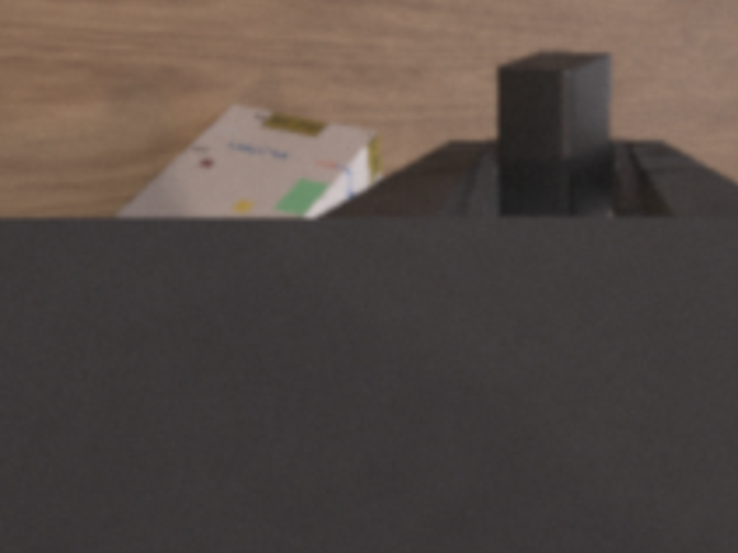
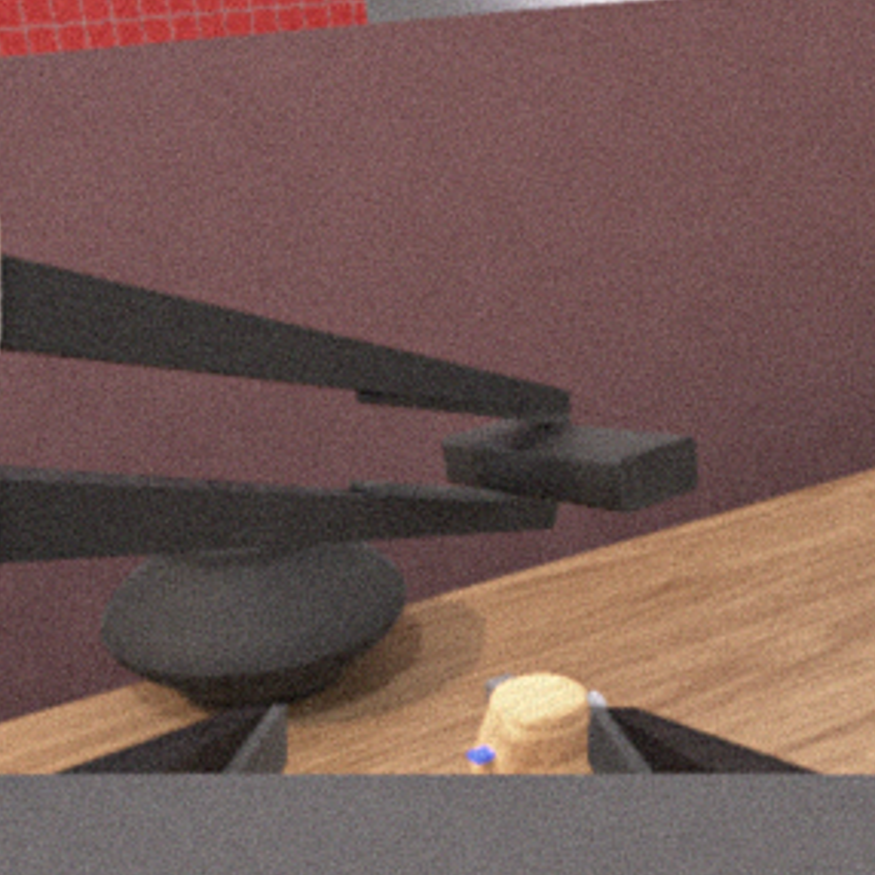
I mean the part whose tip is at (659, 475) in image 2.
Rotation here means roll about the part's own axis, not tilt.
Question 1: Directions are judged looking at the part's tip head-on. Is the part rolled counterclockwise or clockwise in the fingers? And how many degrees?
18° counterclockwise
